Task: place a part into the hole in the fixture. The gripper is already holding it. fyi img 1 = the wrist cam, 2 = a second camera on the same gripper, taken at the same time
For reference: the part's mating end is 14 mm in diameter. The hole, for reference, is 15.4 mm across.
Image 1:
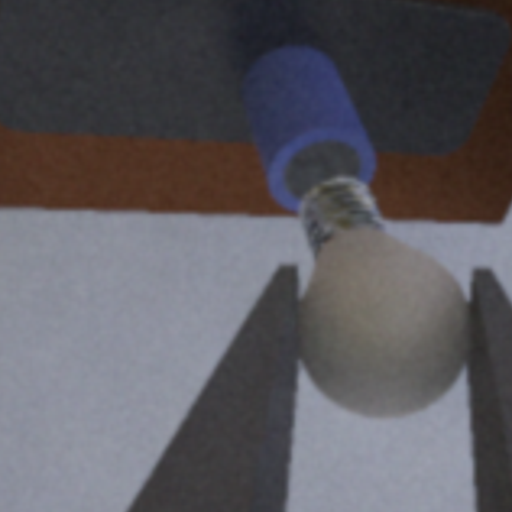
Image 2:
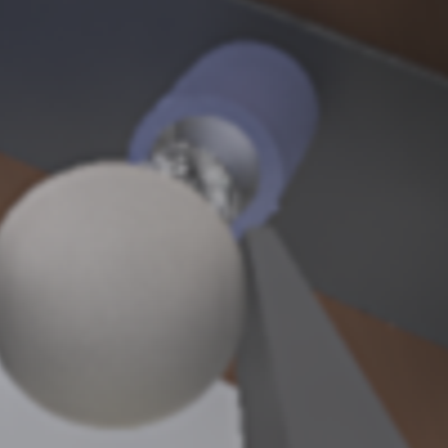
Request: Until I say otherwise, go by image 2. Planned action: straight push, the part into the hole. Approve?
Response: Yes. It's lined up and straight, so push it straight in.
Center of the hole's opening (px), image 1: [322, 172]
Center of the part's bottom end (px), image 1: [334, 204]
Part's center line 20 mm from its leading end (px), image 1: [365, 282]
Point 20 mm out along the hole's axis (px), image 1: [350, 244]
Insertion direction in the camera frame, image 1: [-0.28, -0.68, 0.68]
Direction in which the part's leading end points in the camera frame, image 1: [-0.28, -0.67, 0.68]
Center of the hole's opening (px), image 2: [203, 170]
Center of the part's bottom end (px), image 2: [186, 194]
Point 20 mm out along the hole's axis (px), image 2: [164, 225]
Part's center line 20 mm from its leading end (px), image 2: [142, 255]
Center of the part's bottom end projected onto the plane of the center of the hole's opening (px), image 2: [203, 170]
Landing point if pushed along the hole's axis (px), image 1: [322, 172]
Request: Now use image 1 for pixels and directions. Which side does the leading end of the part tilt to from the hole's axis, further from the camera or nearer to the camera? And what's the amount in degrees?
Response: 0°
